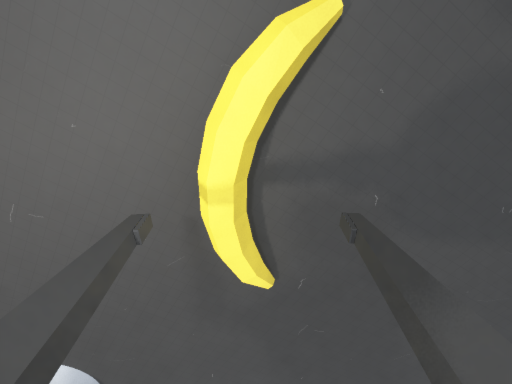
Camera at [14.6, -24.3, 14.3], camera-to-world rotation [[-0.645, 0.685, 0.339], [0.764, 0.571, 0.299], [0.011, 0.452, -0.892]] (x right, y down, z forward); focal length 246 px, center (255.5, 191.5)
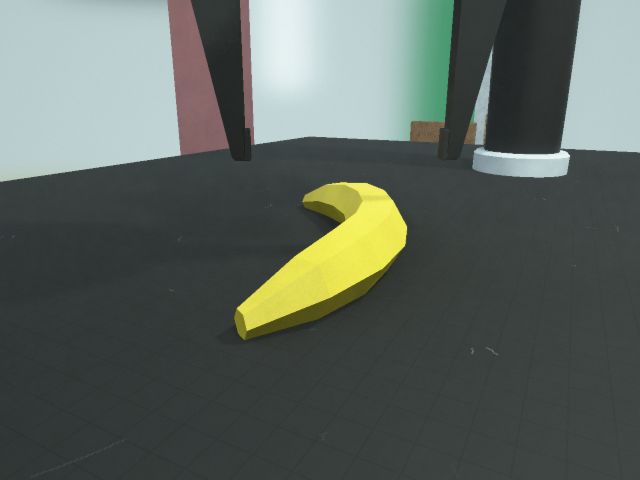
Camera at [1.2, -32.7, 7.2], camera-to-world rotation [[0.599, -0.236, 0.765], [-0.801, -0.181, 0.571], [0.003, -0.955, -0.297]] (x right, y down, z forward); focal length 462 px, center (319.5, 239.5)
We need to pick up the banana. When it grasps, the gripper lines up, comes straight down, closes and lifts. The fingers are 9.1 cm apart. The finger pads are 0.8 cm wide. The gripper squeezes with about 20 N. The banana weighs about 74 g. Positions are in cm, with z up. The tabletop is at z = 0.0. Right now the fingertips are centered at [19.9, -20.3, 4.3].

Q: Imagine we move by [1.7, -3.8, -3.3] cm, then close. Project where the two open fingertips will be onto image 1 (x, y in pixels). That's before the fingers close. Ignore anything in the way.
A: [99, 171] and [256, 171]

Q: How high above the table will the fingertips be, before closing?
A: 0.9 cm

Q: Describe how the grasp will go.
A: It's held firmly, and lifts cleanly.

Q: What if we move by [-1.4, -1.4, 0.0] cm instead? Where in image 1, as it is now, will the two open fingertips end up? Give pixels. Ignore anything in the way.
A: [140, 183] and [343, 182]

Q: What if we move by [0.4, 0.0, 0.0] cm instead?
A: [148, 224] and [334, 223]

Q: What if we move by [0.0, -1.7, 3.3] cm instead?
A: [74, 246] and [338, 244]
